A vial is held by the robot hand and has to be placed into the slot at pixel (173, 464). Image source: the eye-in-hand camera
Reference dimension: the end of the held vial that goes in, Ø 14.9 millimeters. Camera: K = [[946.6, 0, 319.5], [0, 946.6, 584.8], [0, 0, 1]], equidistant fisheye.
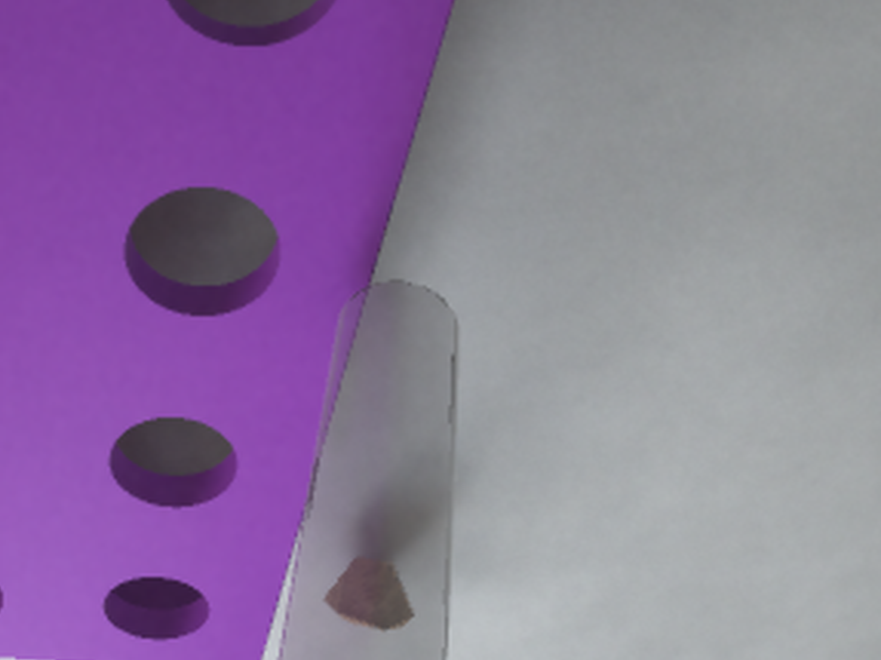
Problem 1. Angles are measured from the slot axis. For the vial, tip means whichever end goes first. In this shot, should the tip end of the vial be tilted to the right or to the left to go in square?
It should be tilted to the left.
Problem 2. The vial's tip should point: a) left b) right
a
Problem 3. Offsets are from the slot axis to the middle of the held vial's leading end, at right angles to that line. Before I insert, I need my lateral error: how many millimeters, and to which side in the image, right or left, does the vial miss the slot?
30.7 mm, right
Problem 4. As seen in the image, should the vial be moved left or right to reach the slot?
Left
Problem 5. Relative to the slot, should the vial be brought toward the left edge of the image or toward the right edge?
It should be brought toward the left edge.
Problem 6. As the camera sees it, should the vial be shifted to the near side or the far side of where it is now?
the far side
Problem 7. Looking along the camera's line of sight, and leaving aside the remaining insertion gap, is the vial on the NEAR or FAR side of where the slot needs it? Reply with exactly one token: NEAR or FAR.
NEAR
